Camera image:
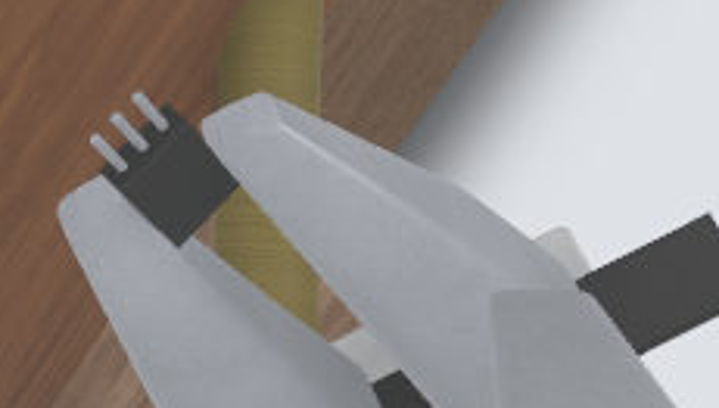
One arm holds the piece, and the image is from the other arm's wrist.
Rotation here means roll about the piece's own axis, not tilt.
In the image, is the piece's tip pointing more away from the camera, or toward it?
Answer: Toward

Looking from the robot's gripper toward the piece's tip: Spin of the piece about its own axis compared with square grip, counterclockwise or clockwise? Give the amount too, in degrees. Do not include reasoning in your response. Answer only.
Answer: Clockwise, 21 degrees
